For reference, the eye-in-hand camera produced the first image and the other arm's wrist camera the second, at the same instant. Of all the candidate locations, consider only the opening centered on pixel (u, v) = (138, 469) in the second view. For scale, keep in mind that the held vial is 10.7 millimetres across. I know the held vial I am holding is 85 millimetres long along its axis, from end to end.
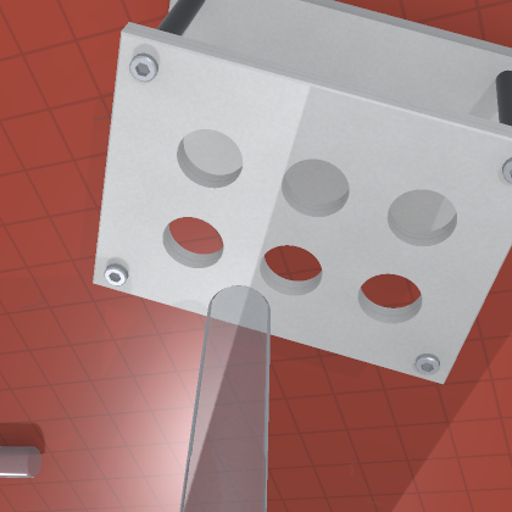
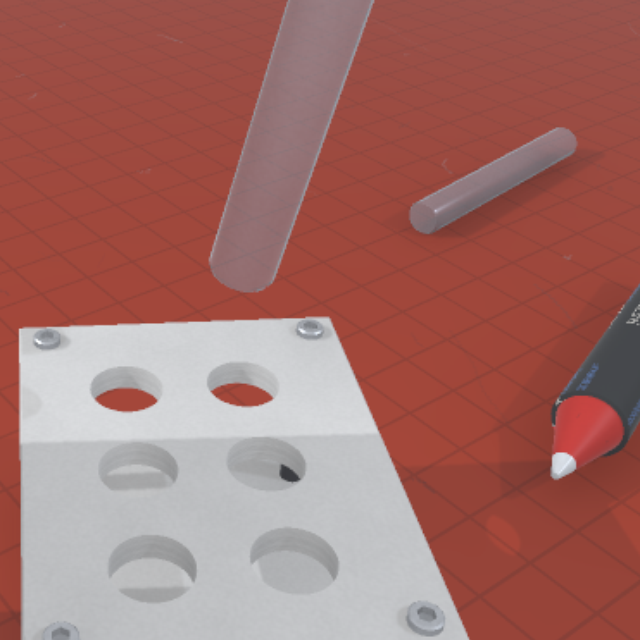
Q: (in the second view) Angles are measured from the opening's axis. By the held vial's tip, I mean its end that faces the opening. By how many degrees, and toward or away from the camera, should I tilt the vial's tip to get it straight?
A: 6 degrees, toward the camera.
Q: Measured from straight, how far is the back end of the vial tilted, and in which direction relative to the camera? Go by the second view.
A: 6°, toward the camera
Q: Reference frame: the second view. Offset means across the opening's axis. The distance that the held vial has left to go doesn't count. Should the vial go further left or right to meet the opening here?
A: left
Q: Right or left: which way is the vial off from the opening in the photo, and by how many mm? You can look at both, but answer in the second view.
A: Right, 14.8 mm
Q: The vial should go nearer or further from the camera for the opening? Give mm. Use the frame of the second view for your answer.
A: Nearer, 9.9 mm.
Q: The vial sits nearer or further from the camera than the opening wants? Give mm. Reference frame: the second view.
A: Further, 9.9 mm.
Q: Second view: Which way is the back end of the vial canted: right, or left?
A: It's canted right.
